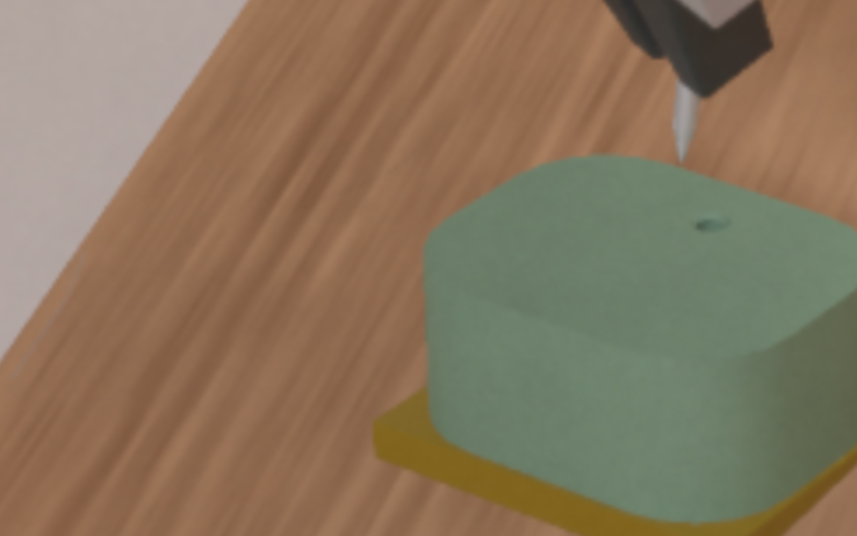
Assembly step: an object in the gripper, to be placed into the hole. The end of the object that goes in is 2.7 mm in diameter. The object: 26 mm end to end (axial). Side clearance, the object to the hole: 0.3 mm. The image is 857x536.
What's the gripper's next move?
Swing the object's back end 5.6° left and 12.2° towards the camera, pivoting on its tip. Move the object 3 mm right and 2 mm away from the camera. Then guide it straight in.
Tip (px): [681, 161]
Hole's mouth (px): [710, 221]
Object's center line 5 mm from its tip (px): [685, 117]
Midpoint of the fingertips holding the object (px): [704, 46]
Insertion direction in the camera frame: [-0.02, 0.88, 0.48]
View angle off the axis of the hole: 61.9°
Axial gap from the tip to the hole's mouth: 8 mm
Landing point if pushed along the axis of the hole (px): [681, 228]
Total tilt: 13.4°
